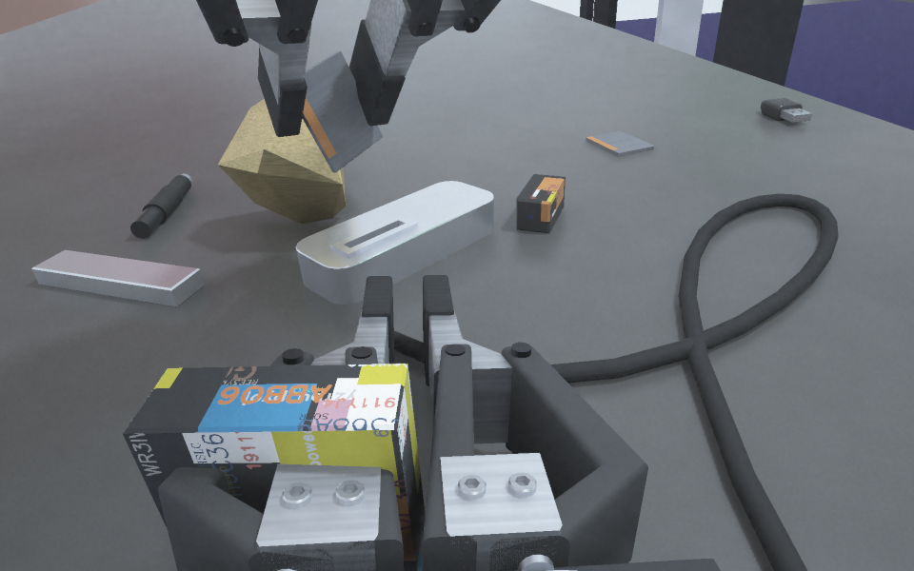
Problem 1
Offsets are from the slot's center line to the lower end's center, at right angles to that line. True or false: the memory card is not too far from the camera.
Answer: False
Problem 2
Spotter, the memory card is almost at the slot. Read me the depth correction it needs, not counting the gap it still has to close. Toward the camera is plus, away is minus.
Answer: +3.0 mm
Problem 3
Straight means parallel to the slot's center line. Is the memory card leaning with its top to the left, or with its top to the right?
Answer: Top to the left
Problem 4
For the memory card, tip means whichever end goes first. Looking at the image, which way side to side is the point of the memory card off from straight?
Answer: Right
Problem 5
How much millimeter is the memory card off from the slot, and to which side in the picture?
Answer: 2.0 mm to the left
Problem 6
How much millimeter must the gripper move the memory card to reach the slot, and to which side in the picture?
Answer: 2.0 mm to the right
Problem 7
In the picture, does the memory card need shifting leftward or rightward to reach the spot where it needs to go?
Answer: It needs shifting rightward.
